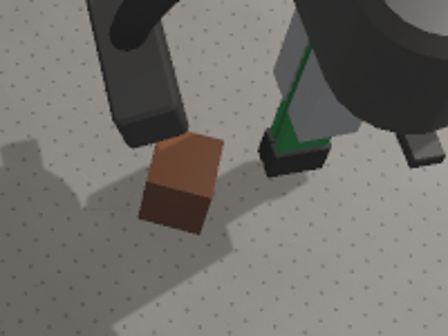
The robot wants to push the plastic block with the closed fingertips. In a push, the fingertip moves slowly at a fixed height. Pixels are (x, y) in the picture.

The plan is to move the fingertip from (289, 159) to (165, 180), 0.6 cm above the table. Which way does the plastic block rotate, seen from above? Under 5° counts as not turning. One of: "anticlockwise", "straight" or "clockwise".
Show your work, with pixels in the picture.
In the picture, it goes mostly left.
The center of mass is at (180, 180). Projected to the push's height, it's at (176, 192).
The push's line passes above the center of mass.
Pushing left, above the center of mass, turns it counterclockwise.
Answer: anticlockwise
